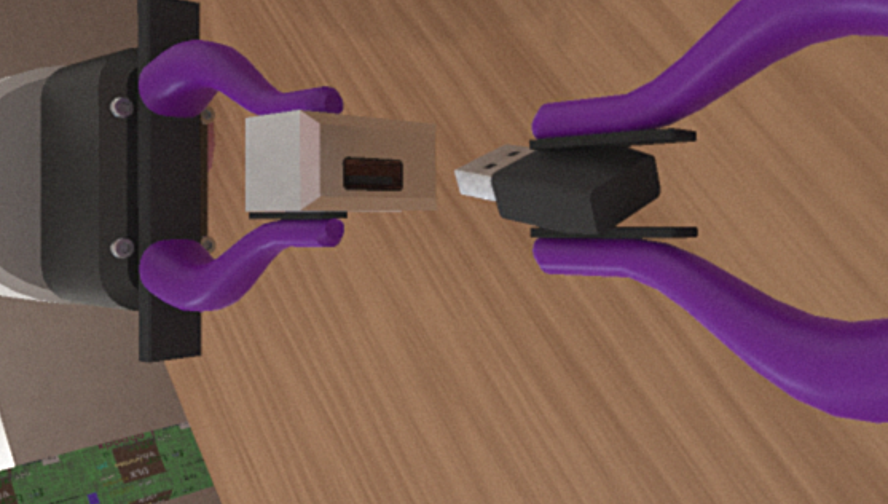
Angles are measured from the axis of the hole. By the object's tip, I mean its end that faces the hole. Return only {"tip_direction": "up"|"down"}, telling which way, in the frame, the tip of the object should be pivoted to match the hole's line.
{"tip_direction": "down"}
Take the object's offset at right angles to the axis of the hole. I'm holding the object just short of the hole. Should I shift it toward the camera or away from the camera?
I should shift it toward the camera.
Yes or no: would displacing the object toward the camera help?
Yes
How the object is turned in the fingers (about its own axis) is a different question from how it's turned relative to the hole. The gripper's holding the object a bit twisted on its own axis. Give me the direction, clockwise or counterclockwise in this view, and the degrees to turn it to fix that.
Clockwise, 25°
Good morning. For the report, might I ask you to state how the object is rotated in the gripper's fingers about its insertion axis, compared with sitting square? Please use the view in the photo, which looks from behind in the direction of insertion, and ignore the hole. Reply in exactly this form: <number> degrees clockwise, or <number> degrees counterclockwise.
25 degrees counterclockwise
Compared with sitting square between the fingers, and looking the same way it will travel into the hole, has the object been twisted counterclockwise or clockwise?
counterclockwise
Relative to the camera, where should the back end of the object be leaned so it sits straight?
Away from the camera
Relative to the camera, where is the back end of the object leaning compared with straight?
Toward the camera
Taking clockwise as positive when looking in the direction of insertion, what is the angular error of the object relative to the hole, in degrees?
-25°
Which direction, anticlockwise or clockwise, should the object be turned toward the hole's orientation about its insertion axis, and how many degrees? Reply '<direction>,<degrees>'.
clockwise,25
